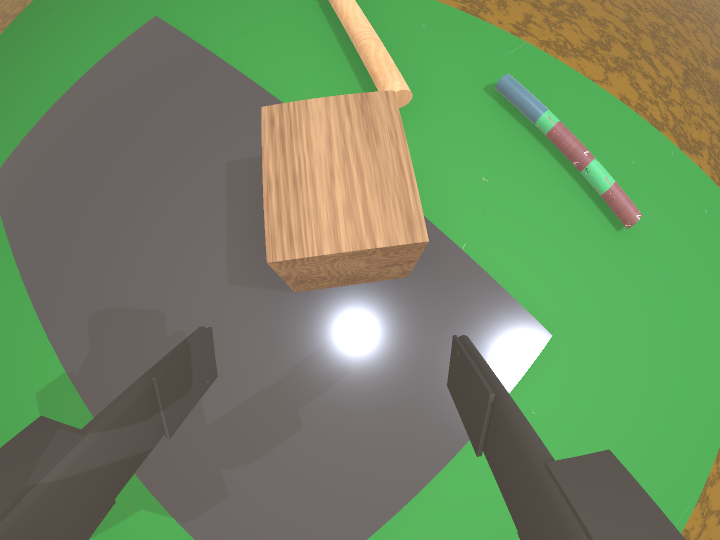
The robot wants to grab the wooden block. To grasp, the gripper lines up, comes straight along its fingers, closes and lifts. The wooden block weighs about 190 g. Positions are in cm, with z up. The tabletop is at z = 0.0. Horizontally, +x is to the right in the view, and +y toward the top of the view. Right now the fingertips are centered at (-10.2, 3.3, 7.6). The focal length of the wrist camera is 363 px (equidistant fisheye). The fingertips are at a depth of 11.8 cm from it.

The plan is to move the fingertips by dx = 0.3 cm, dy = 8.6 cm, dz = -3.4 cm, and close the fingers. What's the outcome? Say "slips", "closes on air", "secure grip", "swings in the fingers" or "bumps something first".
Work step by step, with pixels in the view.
Open fingertips: (264, 175) and (428, 178)
Their height above the table: 4.2 cm
Way in: clear.
The fingers overlap it by 2.8 cm from their tips.
Width at the pads: 6.8 cm
Once gripped, the pads press on it about 10° from head-on.
Weight: about 190 g
Center of mass: (340, 196)
The pads can hold that.
Answer: secure grip

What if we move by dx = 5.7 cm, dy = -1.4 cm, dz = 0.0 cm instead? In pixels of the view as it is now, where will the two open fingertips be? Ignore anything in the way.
(379, 399) and (589, 386)

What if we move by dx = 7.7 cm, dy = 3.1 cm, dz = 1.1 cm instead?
(441, 257) and (633, 265)

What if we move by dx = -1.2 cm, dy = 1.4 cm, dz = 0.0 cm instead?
(187, 310) and (414, 319)

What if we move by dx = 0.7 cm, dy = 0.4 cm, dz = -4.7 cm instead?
(266, 347) and (439, 351)
